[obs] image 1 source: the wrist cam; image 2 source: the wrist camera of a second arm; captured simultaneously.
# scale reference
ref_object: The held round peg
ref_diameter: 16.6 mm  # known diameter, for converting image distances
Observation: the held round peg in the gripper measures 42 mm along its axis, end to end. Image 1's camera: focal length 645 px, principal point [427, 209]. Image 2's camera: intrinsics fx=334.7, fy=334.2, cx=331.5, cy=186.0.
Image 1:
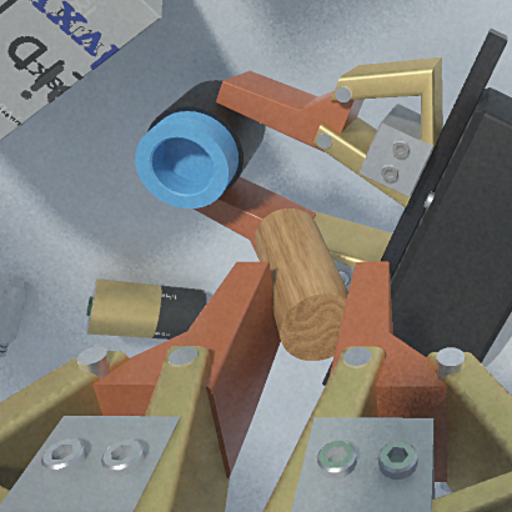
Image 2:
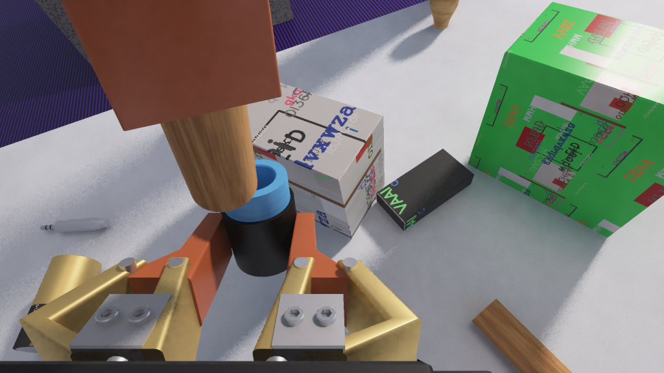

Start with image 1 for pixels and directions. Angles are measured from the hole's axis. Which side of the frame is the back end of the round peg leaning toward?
Right
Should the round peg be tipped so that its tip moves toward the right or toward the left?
Its tip should move toward the right.
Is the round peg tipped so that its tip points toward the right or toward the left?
Its tip points toward the left.
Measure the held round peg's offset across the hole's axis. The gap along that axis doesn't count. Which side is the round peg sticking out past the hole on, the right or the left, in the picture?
right
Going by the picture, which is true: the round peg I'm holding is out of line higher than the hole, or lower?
lower
